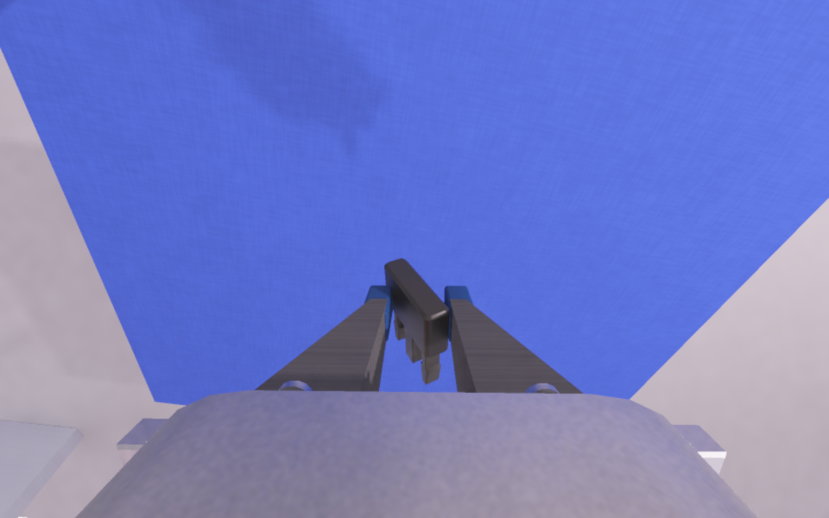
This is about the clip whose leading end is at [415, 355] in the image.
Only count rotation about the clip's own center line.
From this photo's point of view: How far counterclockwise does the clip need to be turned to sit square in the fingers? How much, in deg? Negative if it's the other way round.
-27.9
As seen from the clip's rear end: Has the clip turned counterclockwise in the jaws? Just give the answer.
Yes
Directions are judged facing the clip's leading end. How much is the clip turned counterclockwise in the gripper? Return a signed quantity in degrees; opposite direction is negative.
-27.9
